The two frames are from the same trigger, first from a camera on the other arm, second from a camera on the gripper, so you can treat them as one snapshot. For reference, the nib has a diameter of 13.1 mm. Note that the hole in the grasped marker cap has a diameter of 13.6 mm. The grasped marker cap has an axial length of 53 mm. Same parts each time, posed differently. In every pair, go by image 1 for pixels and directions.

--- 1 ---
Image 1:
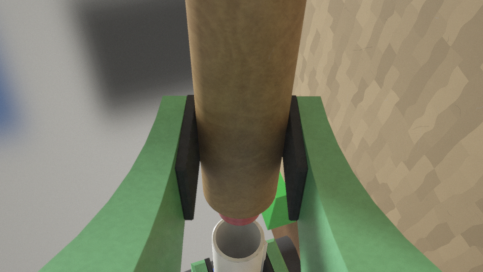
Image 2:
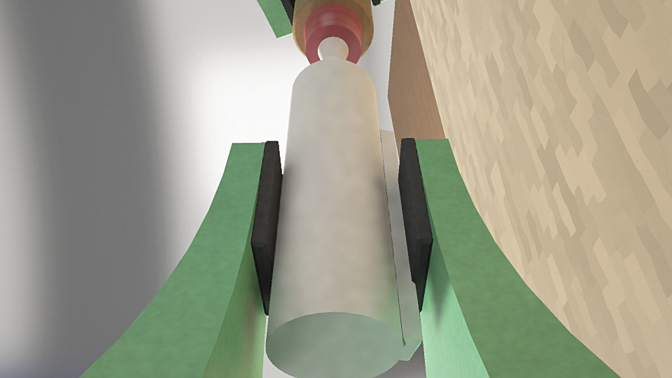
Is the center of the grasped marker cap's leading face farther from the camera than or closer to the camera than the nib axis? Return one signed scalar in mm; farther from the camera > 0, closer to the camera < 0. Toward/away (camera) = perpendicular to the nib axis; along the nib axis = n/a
0
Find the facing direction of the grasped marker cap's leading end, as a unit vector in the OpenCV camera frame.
[0.02, -0.68, -0.73]
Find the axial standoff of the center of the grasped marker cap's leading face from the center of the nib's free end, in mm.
11 mm

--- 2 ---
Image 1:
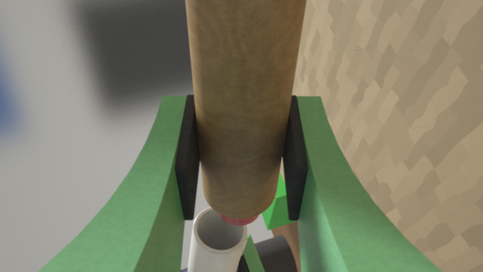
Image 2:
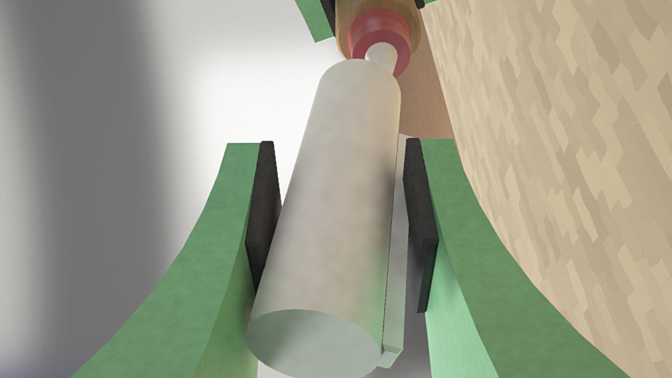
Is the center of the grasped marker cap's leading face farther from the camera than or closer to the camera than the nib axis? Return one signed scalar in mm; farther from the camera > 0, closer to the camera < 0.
0
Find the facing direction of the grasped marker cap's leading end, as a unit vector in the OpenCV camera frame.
[0.15, -0.70, -0.69]
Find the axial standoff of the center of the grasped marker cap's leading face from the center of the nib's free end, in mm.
6 mm

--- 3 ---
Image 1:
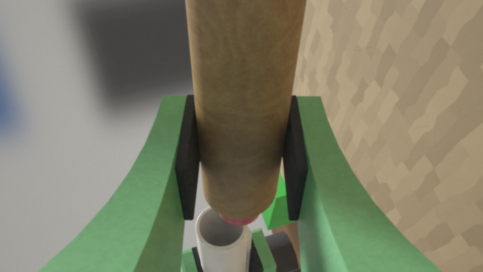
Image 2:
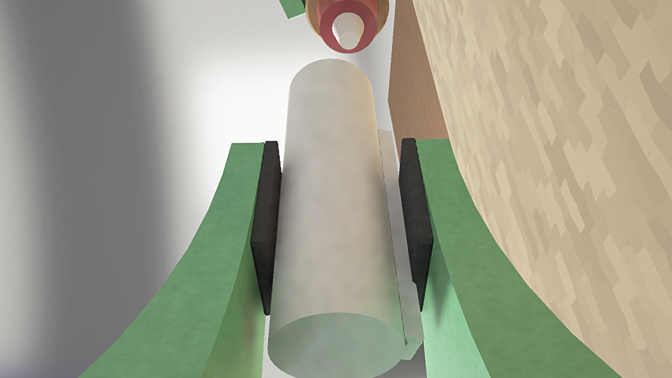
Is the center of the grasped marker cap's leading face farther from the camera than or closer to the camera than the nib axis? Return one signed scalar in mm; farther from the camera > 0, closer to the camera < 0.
4
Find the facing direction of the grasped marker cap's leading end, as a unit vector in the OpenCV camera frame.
[0.01, -0.67, -0.74]
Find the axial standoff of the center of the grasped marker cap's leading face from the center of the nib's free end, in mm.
12 mm
